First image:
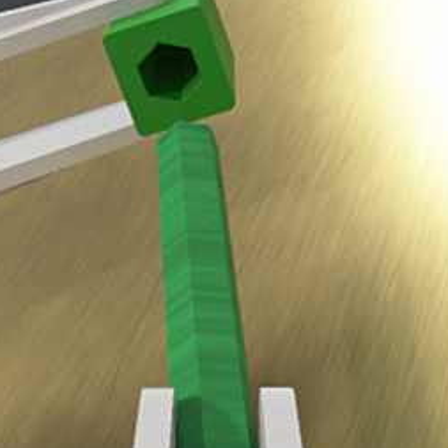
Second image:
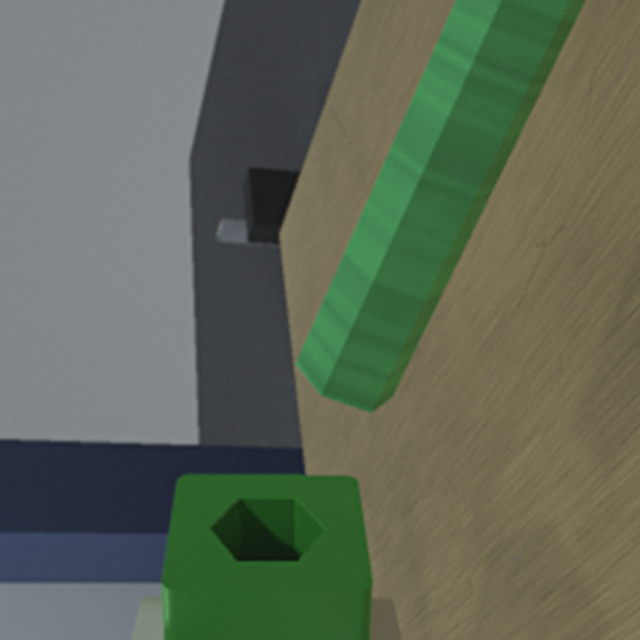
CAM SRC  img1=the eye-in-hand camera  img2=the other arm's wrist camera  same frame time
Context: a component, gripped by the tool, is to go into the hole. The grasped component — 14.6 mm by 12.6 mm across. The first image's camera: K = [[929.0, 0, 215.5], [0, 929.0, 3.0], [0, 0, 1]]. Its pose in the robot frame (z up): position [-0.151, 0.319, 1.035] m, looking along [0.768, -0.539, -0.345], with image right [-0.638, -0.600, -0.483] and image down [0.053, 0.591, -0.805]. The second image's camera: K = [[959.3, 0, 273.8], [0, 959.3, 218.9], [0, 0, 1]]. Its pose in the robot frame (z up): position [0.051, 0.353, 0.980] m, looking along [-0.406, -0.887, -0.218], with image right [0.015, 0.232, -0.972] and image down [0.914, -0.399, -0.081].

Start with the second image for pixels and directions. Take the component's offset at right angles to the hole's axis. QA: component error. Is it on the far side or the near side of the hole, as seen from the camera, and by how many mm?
Far side, 2.6 mm
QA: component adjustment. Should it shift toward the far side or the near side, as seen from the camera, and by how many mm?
Near side, 2.6 mm
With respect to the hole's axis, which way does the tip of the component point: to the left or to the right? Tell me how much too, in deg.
Left, 21°
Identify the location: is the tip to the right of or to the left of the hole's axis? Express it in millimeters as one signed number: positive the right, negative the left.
10.5
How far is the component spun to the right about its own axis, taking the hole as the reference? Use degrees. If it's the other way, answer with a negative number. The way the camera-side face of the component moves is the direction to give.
-2
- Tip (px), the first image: (187,143)
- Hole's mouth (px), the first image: (169,72)
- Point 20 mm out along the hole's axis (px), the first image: (164,100)
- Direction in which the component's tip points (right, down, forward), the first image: [-0.09, -0.56, 0.83]
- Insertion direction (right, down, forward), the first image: [0.01, -0.24, 0.97]
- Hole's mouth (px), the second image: (267,527)
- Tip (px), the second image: (343,381)
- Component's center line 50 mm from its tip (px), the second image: (499,46)
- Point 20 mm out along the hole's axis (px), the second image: (268,407)
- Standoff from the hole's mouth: 22.9 mm
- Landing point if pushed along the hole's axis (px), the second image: (339,518)
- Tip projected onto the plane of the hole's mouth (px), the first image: (191,108)
